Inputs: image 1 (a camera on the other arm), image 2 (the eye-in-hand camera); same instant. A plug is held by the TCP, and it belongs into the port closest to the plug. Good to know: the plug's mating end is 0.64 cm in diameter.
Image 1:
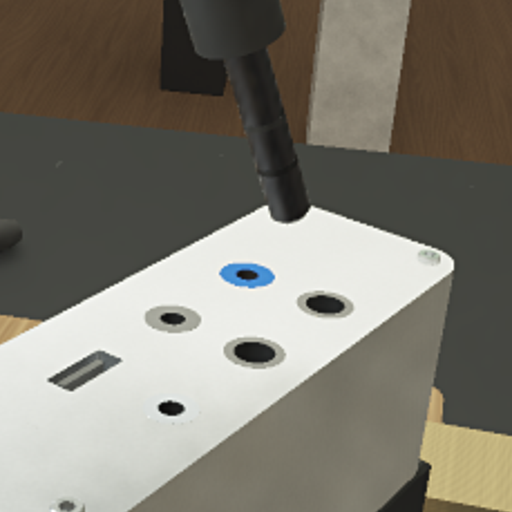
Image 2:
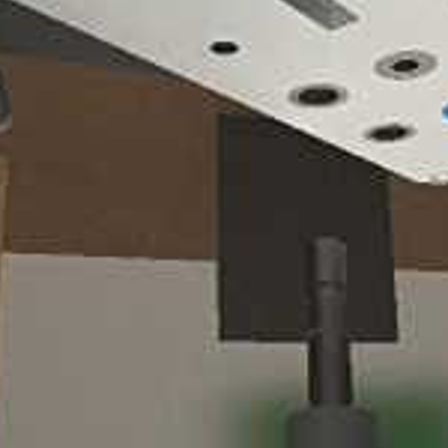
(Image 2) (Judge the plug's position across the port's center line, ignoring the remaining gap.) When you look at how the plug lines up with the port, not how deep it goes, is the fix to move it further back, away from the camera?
No

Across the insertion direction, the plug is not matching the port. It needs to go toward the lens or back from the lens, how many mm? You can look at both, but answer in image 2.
Toward the lens, 4.0 mm.

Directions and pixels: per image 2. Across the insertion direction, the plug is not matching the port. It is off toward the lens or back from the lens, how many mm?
Back from the lens, 4.0 mm.

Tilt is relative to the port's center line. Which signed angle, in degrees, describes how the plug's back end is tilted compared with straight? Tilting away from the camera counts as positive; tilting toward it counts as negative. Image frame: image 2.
-21°
